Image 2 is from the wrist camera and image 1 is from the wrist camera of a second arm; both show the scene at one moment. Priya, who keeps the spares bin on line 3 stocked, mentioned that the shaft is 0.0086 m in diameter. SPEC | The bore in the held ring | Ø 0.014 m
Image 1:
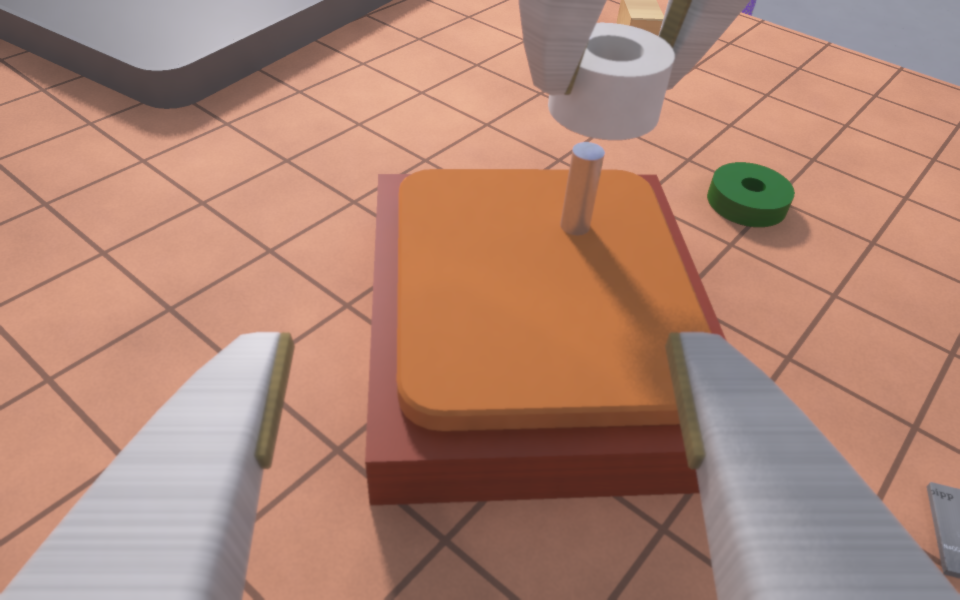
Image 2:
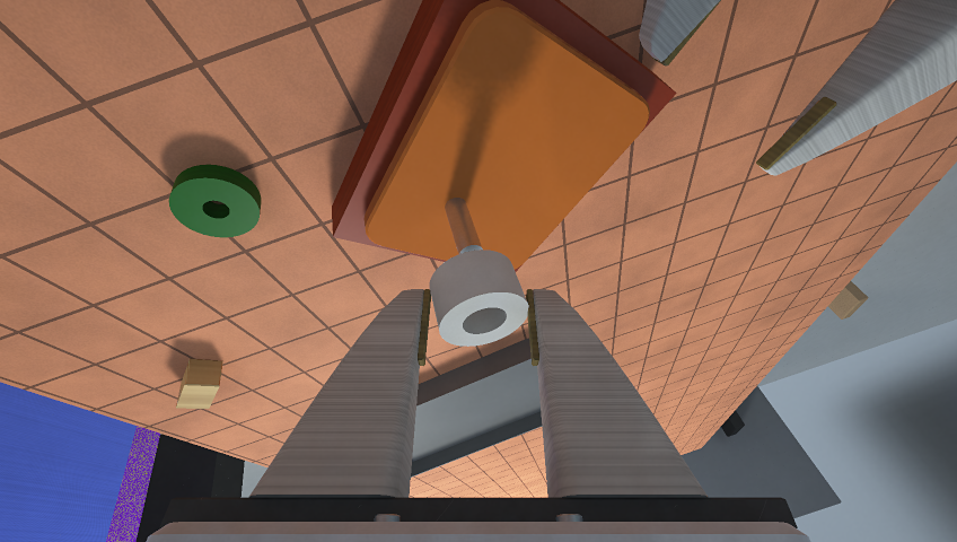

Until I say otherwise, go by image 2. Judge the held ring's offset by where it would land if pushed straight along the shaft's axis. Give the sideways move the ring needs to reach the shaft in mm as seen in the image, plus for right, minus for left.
+2.5 mm

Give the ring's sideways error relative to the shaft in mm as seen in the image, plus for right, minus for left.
-2.5 mm
